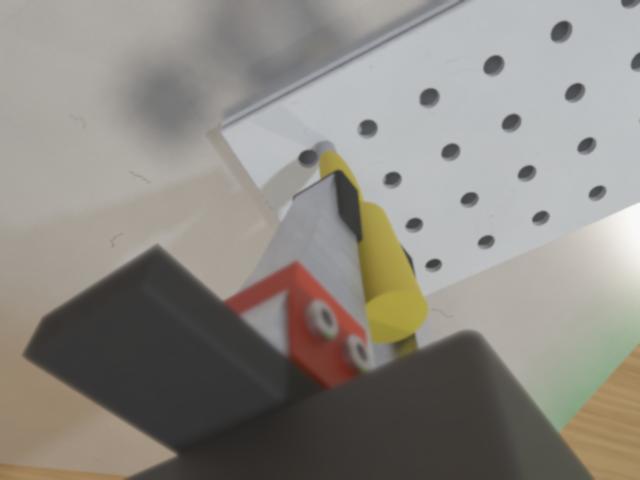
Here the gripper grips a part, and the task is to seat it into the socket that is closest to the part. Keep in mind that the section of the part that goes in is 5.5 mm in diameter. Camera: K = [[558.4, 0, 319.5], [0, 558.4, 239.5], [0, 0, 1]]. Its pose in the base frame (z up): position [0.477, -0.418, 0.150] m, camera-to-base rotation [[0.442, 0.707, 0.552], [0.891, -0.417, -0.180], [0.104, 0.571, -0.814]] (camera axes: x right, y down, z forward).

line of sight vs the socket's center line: 27 degrees
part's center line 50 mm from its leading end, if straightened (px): (352, 255)
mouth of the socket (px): (308, 158)
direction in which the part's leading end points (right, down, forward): [-0.19, -0.62, 0.76]

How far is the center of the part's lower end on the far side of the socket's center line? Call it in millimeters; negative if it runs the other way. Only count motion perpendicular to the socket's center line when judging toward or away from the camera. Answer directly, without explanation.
-2

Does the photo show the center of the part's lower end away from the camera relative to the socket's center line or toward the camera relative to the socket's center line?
toward
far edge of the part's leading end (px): (326, 157)

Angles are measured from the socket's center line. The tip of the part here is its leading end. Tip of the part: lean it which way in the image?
Right

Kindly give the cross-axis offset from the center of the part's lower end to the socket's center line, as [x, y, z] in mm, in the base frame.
[0.7, -5.6, 0.0]

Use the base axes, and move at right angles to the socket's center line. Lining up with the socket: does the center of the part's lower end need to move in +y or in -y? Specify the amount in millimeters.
-y, 6 mm
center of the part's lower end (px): (325, 148)
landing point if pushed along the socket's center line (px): (324, 147)

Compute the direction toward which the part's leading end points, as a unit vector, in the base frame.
[-0.10, -0.05, -0.99]
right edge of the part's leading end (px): (334, 146)
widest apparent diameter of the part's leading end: 20 px
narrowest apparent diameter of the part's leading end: 17 px
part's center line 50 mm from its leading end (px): (371, 265)

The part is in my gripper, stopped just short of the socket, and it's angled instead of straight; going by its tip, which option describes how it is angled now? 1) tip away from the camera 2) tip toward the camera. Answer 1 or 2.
2
